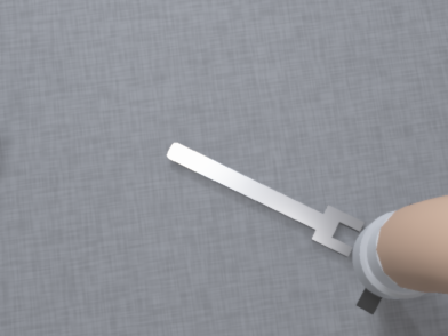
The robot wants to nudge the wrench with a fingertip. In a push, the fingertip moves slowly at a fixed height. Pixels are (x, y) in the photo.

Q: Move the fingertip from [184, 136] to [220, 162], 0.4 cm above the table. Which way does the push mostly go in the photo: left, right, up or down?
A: right

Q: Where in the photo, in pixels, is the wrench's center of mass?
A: [270, 198]

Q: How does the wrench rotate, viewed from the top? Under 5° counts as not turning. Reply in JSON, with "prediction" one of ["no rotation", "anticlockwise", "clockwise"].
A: {"prediction": "no rotation"}
